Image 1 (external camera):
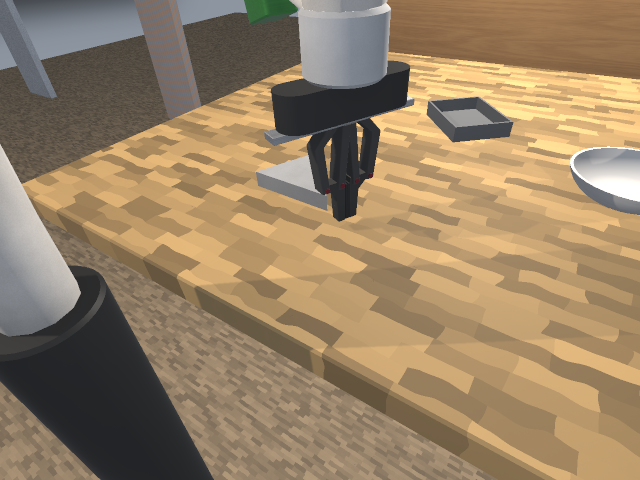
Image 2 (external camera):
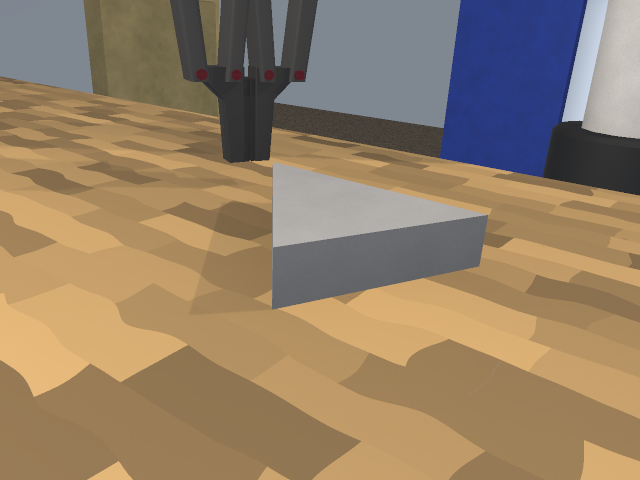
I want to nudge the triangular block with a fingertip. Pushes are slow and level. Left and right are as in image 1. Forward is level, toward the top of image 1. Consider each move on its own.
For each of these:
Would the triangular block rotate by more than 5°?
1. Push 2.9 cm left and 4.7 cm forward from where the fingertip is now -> No
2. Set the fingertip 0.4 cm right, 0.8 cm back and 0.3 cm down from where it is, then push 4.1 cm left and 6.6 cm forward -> No
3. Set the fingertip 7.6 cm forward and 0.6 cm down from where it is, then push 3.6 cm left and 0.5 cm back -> Yes
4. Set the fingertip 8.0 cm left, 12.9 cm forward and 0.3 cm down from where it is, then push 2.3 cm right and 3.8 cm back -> No
